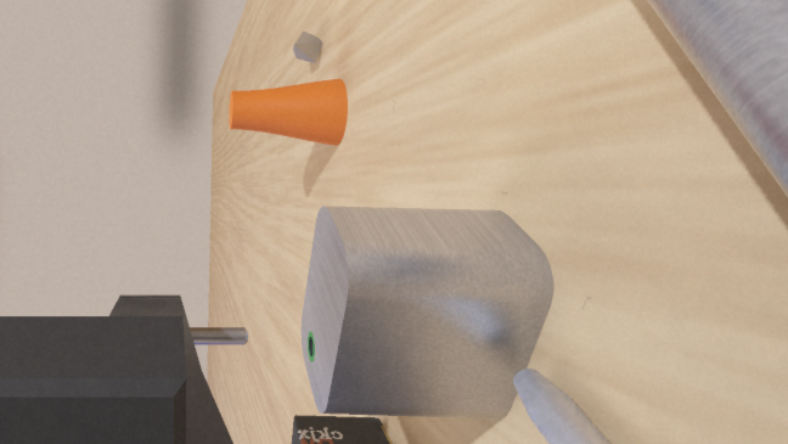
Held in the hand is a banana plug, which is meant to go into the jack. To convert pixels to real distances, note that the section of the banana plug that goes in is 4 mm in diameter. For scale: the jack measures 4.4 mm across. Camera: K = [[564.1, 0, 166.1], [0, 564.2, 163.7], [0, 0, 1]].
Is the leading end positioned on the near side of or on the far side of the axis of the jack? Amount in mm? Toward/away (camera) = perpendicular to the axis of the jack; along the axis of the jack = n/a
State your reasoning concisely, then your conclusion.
Leading end at [247, 335], jack at [311, 346]
Gap along the axis ≈ 14.3 mm
Pushed straight in, it lands at [308, 337]
Its miss has a component of 2.1 px to the far side
Scale that way ≈ 1.01 px/mm
Offset = 2.1 / 1.01 = 2.1 mm
So: 2.1 mm to the far side
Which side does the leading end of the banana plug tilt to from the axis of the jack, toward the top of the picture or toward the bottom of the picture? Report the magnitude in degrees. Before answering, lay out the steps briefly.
Leading end at [247, 335]
10 mm back along its center line: [204, 335]
If it were straight, that would be at [204, 334]
The difference has a component of 1.2 px toward the bottom of the picture
At about 4.49 px/mm, that's 1.2 / 4.49 = 0.3 mm
Its tail end leans asin(0.3 / 10) = 2° that way, so its leading end points toward the top of the picture
So: 2° up
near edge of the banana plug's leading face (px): [247, 335]
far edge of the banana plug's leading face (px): [246, 335]
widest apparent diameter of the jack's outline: 20 px
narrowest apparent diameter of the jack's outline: 5 px
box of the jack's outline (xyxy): [308, 336, 313, 356]
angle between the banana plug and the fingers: 90°
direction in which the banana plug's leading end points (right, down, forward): [1.00, 0.00, 0.00]
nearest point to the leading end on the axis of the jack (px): [248, 344]
